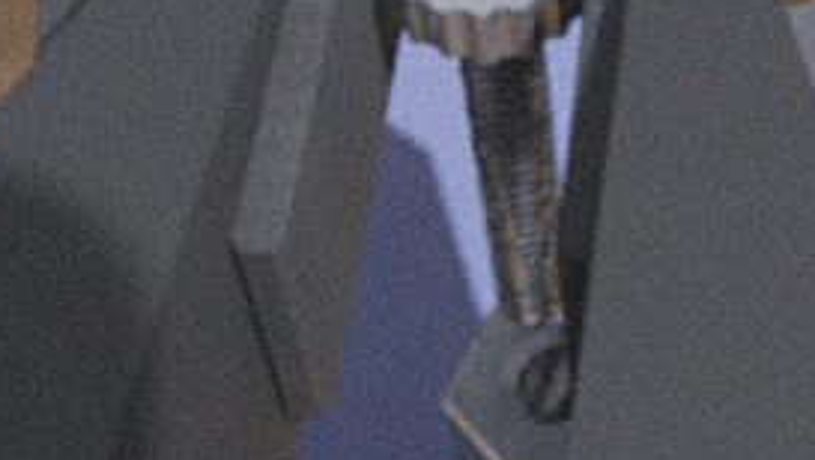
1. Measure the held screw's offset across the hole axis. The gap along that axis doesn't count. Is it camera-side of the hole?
No.
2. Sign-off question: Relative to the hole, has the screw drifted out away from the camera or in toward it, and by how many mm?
Out away from the camera, 4 mm
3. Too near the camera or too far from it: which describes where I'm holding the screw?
Too far from it.
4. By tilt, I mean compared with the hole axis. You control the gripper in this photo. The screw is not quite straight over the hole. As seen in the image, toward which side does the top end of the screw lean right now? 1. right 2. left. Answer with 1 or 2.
1
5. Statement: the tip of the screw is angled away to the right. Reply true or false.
false
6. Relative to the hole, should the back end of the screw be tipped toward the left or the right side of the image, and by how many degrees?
Toward the left side, 3 degrees
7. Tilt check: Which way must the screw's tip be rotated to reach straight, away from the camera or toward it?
The tip must be rotated 5° toward the camera.
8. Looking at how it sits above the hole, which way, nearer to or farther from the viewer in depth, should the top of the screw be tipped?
Away from the viewer
